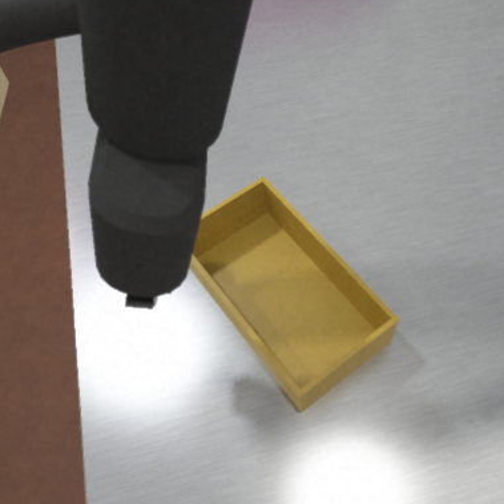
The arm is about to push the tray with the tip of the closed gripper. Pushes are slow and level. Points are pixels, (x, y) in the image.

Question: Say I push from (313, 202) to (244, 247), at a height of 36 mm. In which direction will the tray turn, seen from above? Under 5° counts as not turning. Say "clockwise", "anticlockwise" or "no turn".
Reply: anticlockwise
